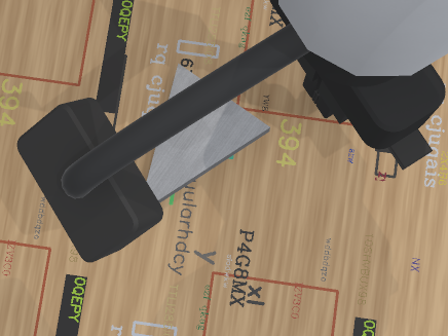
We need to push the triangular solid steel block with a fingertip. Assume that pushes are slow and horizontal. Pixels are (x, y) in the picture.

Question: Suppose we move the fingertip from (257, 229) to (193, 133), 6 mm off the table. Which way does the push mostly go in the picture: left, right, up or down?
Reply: up

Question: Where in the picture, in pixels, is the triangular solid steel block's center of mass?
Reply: (195, 136)

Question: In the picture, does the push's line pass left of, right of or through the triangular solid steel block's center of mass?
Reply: Through it

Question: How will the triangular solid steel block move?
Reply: It slides along with almost no turn.
